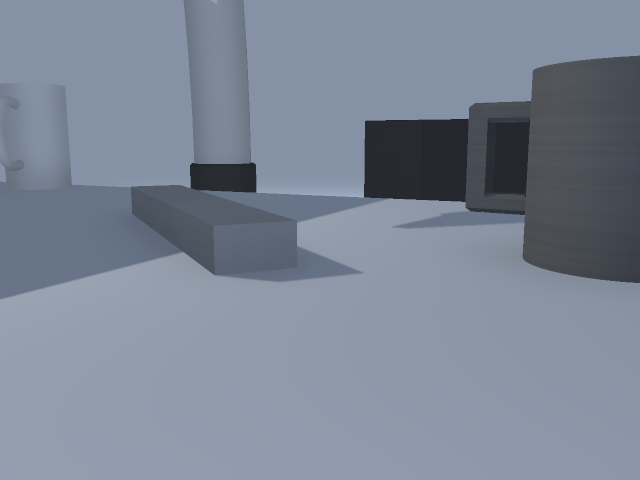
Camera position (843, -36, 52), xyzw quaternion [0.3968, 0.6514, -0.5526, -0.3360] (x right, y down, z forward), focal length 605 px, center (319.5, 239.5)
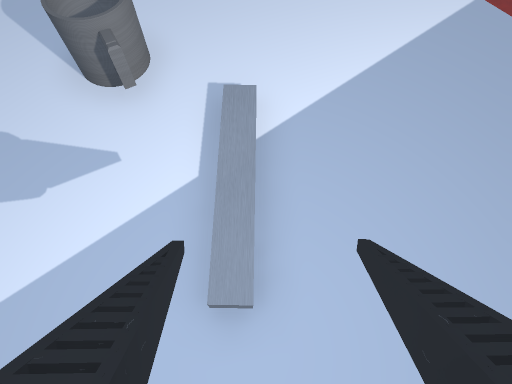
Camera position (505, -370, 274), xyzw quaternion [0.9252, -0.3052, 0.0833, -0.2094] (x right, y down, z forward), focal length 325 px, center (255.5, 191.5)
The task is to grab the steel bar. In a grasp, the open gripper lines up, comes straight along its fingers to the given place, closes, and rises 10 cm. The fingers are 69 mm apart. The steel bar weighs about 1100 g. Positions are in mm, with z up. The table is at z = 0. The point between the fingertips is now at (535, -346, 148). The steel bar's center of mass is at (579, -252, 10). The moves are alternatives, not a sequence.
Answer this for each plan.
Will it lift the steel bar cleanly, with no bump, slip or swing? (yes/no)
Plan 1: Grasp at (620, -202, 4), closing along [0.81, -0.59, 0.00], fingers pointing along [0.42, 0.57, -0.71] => no
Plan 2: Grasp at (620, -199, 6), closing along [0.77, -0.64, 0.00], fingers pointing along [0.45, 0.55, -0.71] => no
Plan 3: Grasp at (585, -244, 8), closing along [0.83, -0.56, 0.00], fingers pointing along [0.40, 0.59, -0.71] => yes
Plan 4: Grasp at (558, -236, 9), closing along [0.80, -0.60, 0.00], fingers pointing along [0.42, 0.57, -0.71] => no
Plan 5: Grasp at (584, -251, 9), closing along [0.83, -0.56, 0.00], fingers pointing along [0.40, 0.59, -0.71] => yes
